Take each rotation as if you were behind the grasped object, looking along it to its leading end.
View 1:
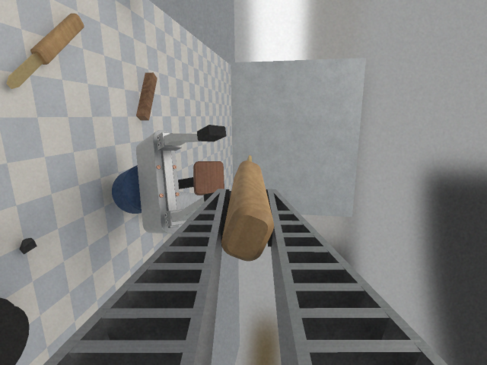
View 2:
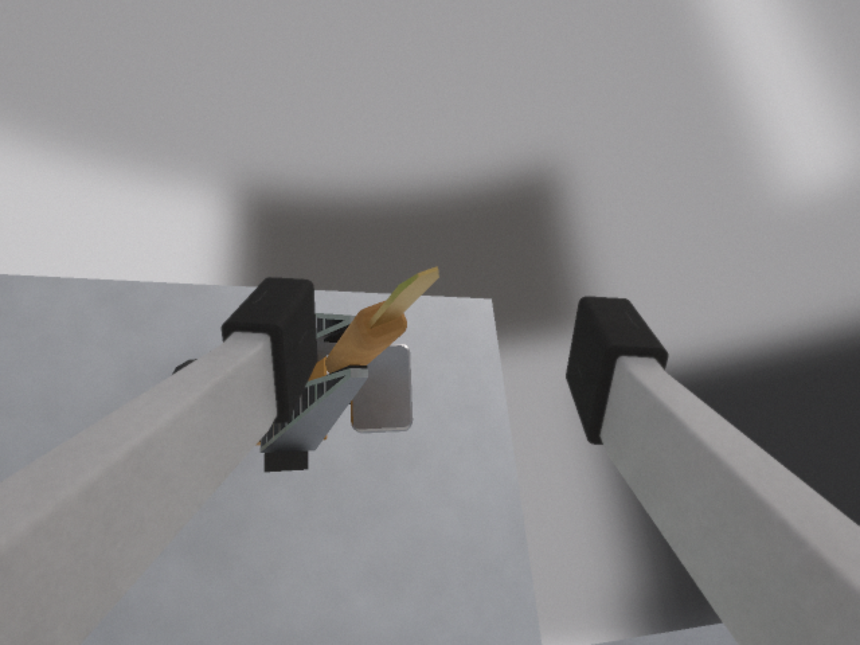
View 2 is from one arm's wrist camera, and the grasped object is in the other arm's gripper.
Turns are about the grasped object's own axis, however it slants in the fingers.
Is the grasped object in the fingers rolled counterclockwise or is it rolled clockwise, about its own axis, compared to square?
Clockwise
